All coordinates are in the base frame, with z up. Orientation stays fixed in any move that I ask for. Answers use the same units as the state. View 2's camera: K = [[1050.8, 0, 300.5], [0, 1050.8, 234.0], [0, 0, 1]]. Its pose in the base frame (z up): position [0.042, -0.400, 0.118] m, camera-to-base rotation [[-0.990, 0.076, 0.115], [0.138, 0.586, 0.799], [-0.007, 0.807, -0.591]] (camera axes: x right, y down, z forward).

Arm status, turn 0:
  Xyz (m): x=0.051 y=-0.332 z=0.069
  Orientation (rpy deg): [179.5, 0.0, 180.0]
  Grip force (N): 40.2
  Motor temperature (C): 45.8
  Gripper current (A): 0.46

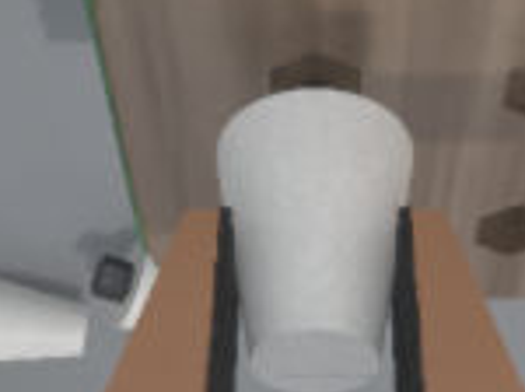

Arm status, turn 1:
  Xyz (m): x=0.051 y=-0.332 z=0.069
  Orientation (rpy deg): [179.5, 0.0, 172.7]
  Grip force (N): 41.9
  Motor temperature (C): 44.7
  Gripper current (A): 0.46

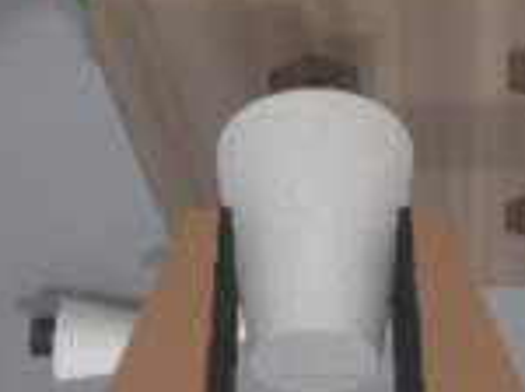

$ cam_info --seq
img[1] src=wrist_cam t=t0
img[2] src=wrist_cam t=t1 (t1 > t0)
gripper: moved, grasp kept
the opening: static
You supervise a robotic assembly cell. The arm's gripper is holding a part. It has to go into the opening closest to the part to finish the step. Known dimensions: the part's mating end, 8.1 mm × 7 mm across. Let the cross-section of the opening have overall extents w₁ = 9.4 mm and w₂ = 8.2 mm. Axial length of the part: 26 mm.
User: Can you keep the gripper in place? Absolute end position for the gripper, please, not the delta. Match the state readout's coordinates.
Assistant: x=0.051 y=-0.332 z=0.069
